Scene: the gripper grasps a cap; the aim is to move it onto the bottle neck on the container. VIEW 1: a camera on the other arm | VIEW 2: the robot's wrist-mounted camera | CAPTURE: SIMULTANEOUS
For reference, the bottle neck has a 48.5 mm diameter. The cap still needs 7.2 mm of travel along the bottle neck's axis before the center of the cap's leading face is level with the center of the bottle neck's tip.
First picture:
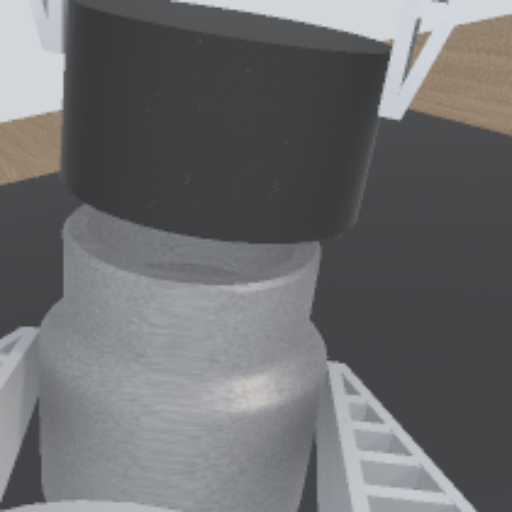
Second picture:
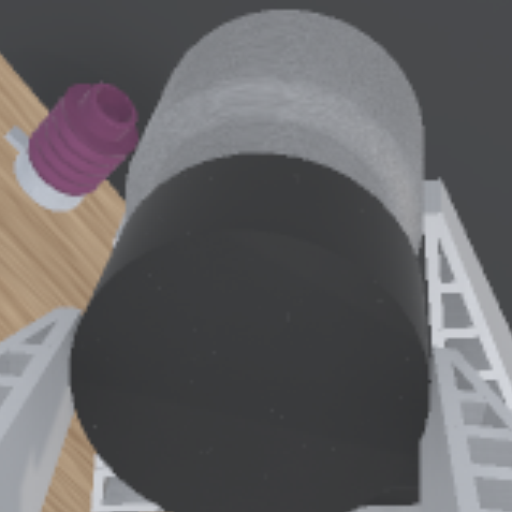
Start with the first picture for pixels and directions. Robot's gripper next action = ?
Swing the cap's back end 2° left and 4° towards the camera, pivoting on its leading end. Shift the cap 2.4 mm left and 0.9 mm towards the camera. Then guide it straight on.
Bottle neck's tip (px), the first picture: (193,230)
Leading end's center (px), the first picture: (210,192)
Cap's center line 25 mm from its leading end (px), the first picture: (230,46)
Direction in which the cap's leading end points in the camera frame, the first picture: [-0.14, 0.86, 0.50]
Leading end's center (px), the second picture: (265,302)
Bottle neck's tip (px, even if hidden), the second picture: (257,285)
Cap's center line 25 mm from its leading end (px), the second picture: (251,381)
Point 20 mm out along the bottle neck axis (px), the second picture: (243,351)
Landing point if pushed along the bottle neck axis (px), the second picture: (269,280)
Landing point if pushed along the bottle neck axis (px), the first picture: (206,230)
